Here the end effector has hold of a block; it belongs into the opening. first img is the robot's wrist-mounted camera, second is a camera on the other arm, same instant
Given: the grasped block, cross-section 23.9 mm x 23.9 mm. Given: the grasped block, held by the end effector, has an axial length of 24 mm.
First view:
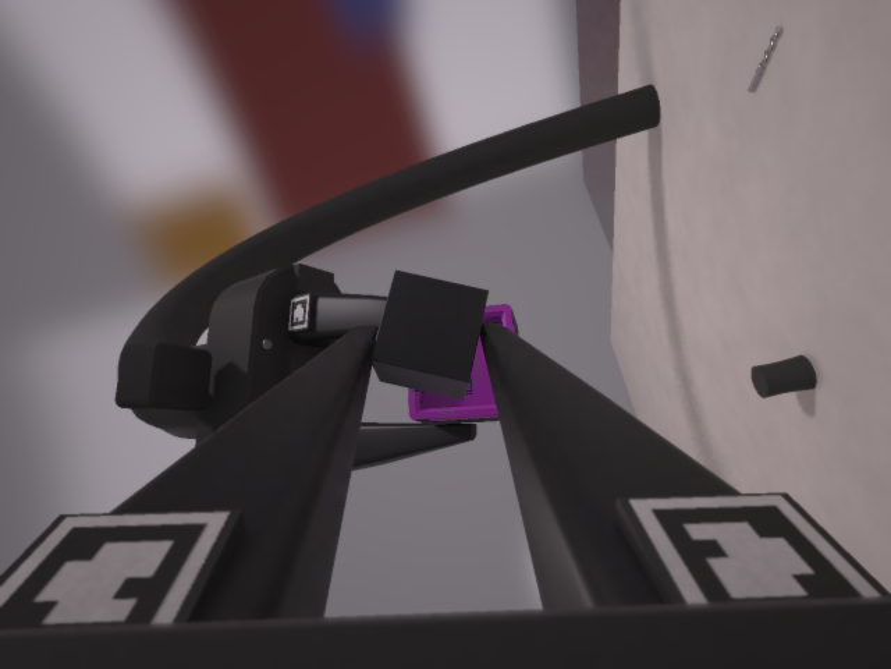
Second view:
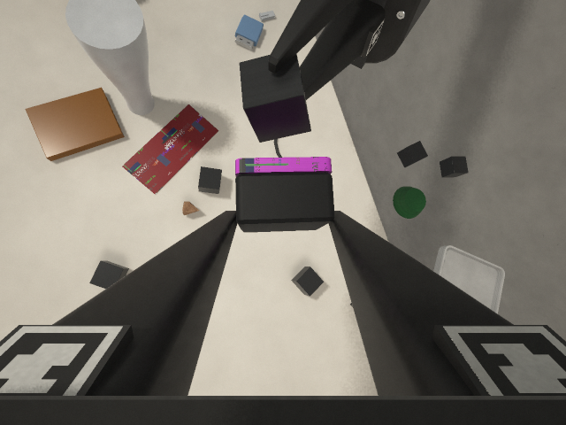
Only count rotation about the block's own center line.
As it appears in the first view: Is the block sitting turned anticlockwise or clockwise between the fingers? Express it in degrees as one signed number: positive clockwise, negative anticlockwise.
14
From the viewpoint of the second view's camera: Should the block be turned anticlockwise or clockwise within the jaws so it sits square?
Clockwise
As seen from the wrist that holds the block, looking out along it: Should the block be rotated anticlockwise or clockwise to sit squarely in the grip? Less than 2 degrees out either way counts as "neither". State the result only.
Anticlockwise
